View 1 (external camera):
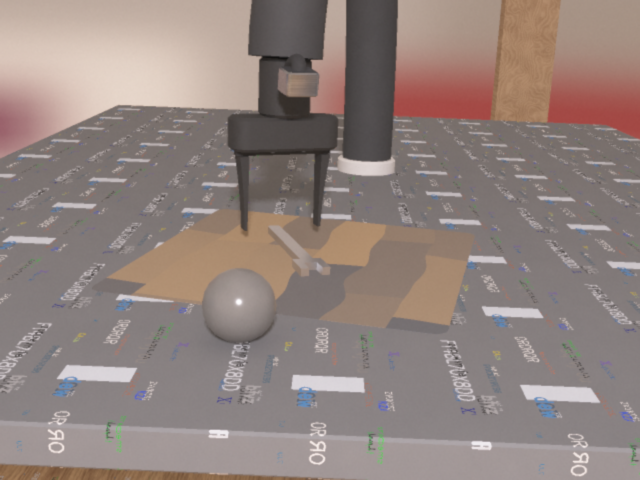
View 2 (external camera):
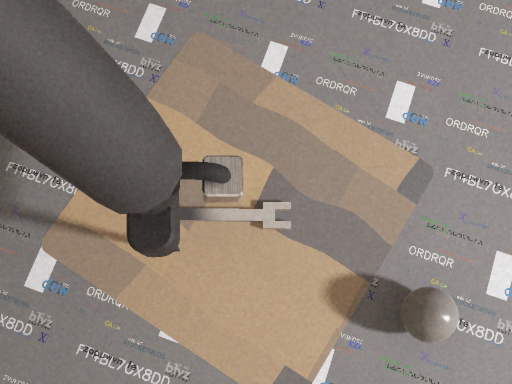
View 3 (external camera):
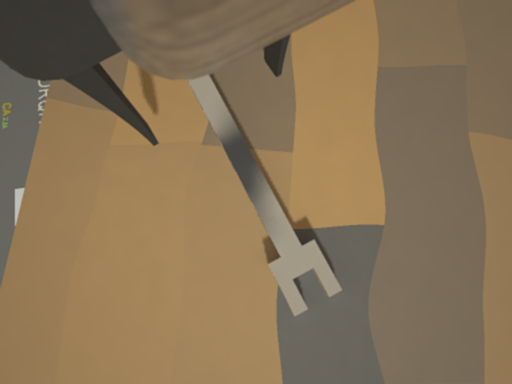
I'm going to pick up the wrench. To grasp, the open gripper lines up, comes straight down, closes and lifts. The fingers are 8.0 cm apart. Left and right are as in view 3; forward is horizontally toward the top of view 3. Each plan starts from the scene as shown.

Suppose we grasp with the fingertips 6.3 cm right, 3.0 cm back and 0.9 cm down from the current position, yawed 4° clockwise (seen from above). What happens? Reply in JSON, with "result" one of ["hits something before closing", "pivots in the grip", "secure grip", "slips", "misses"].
{"result": "hits something before closing"}

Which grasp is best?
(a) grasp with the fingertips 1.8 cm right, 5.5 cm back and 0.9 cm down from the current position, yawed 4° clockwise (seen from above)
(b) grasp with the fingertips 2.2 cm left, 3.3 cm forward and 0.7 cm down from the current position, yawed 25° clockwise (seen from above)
(a)

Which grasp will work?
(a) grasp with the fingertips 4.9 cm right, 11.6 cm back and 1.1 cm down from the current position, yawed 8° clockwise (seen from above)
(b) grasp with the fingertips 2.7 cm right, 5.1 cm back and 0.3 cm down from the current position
(a)

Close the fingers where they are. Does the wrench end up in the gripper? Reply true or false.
false

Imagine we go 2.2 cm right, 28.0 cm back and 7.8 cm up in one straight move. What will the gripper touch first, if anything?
Nothing
